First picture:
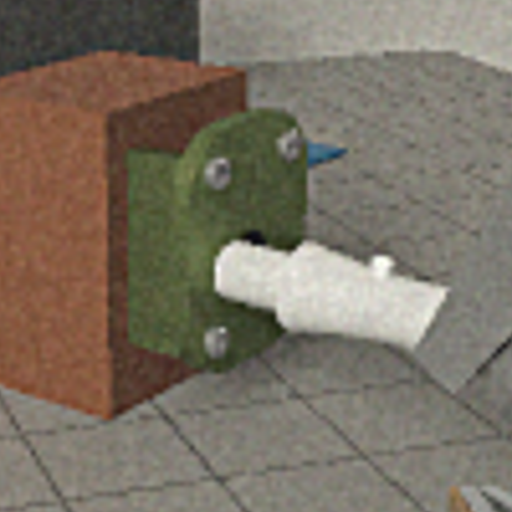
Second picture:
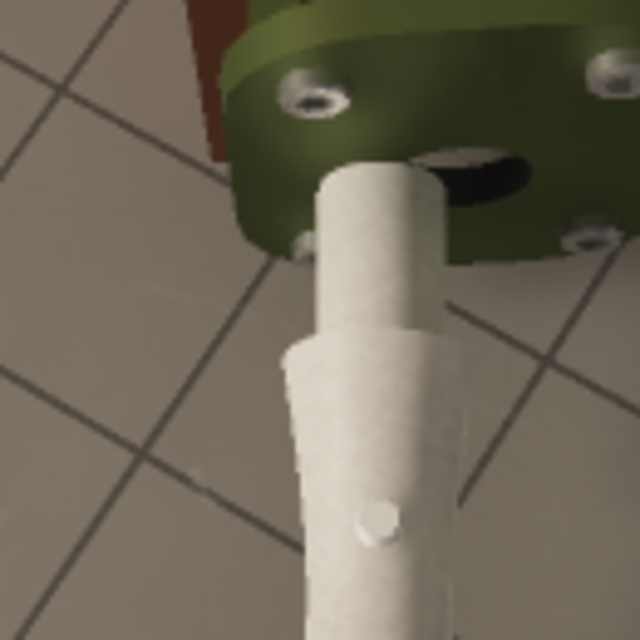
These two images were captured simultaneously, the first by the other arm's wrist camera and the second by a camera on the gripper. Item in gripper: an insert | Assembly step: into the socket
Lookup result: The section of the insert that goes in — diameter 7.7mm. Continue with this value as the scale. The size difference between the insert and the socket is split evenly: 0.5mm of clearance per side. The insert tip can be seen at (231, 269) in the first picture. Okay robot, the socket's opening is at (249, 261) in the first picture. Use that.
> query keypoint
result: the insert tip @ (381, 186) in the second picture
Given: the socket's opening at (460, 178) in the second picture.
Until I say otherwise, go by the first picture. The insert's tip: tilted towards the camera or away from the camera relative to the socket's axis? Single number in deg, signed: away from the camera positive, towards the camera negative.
3
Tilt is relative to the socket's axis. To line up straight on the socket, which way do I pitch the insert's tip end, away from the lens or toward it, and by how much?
Toward the lens, 3°
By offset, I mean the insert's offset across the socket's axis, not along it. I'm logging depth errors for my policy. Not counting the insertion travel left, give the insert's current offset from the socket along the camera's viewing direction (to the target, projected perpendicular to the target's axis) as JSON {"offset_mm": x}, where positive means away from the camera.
{"offset_mm": -4.6}
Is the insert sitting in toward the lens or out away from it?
in
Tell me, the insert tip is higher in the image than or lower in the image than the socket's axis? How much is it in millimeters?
1.6 mm lower
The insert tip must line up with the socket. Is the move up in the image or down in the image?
Up
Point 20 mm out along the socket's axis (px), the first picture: (382, 290)
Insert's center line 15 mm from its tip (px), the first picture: (326, 293)
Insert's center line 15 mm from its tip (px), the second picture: (380, 418)
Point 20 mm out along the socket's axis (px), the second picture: (483, 490)
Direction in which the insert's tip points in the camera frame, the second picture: [0.03, -0.94, 0.34]
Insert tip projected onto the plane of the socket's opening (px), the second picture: (381, 181)
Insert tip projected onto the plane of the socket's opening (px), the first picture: (229, 269)
